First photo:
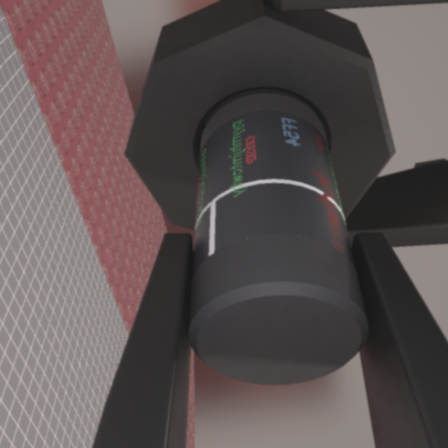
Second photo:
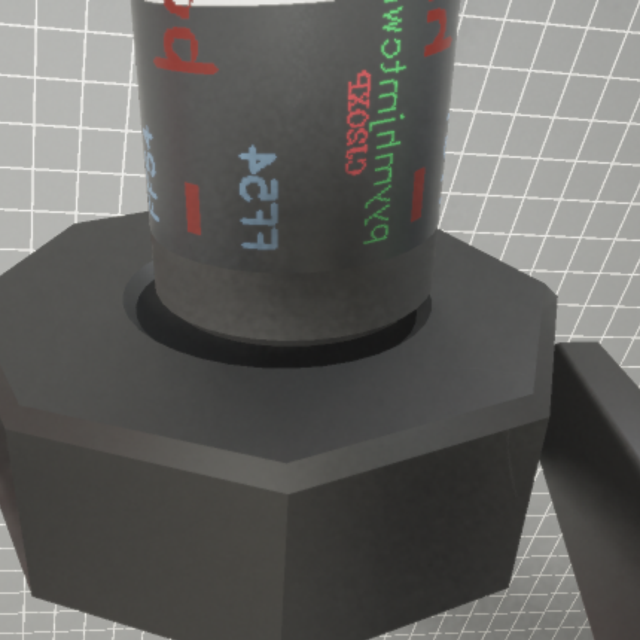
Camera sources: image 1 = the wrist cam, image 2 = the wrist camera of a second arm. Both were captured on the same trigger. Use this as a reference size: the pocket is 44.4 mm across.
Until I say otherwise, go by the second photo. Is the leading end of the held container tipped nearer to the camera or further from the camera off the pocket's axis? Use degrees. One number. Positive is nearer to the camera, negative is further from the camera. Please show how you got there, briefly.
If it were straight, the held container would be seen about 65° from end-on
It's seen about 65° from end-on
Its rear end leans 65 - 65 = 0°
Answer: 0

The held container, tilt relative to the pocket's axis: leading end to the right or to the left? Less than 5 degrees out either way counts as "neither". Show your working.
Leading end at (290, 286)
30 mm back along its center line: (291, 91)
If it were straight, that would be at (299, 91)
The difference has a component of 8.1 px to the left
At about 7.21 px/mm, that's 8.1 / 7.21 = 1.1 mm
Its rear end leans asin(1.1 / 30) = 2° that way, so its leading end points to the right
Answer: neither

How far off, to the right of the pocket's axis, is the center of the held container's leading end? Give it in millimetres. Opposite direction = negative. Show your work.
Leading end at (290, 286), pocket at (274, 291)
Gap along the axis ≈ 0.9 mm
Pushed straight in, it lands at (290, 291)
Its miss has a component of 16.2 px to the right
Scale that way ≈ 6.34 px/mm
Offset = 16.2 / 6.34 = 2.6 mm
Answer: 2.6
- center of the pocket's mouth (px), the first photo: (261, 149)
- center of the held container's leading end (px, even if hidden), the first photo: (262, 145)
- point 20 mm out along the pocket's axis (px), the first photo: (264, 185)
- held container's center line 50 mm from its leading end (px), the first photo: (270, 252)
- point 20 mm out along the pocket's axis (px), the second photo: (278, 168)
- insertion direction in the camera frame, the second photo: [0.03, 0.86, 0.51]
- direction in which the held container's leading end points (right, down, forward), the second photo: [0.07, 0.86, 0.51]
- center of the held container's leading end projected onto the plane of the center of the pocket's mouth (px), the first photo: (262, 143)
